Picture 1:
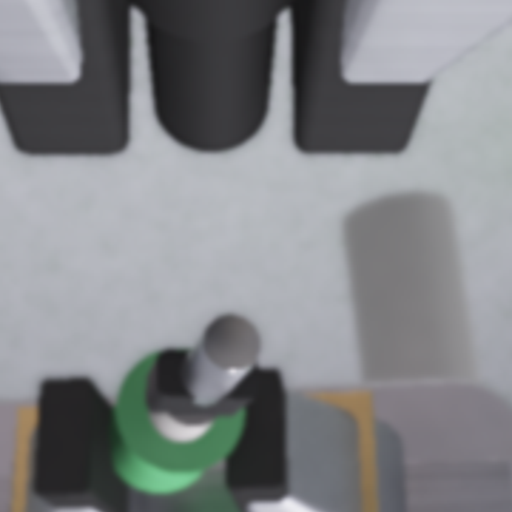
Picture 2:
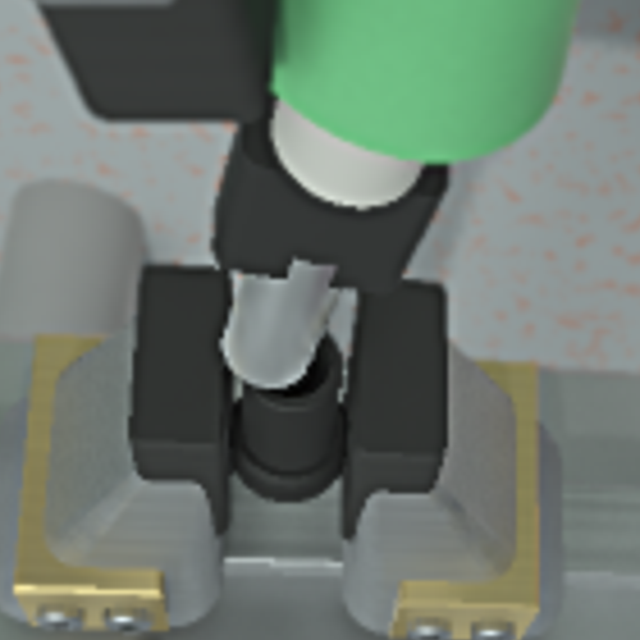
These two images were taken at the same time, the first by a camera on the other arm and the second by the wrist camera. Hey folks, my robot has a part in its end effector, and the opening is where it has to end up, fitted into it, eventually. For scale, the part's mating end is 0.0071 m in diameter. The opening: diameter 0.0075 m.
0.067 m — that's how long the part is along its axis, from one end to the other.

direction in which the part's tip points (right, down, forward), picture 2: [-0.31, 0.33, 0.89]
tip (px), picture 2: (266, 349)
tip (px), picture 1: (232, 342)
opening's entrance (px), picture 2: (292, 362)
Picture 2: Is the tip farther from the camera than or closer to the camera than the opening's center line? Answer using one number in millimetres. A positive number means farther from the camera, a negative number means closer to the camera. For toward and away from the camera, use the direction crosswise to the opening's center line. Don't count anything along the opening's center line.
-12
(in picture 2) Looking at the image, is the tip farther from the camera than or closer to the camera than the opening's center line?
closer
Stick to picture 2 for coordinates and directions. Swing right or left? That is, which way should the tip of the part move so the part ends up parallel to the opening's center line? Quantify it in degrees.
10° right
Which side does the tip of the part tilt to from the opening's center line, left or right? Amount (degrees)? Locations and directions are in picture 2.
10° left
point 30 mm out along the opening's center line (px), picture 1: (211, 249)
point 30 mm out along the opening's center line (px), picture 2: (300, 208)
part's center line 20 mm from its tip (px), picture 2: (321, 210)
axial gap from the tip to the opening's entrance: 28 mm
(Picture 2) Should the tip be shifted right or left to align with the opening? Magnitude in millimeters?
2 mm right
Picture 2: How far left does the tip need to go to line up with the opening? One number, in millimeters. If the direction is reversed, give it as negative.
-2
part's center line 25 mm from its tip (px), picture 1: (196, 388)
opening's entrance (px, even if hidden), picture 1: (211, 102)
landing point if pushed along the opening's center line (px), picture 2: (264, 474)
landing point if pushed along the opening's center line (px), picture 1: (238, 230)
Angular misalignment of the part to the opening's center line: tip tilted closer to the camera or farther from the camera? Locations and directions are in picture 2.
closer
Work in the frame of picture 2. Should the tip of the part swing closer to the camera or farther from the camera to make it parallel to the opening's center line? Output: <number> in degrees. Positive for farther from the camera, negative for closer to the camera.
+4
